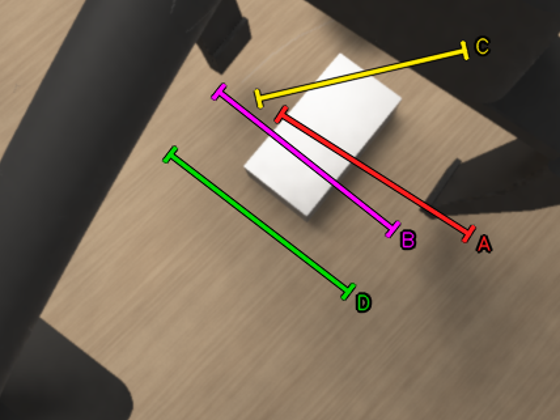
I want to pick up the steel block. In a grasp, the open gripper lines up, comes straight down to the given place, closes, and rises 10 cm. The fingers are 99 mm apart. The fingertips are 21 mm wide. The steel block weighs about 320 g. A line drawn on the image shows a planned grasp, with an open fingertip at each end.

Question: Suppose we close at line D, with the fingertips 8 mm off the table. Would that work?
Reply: No.
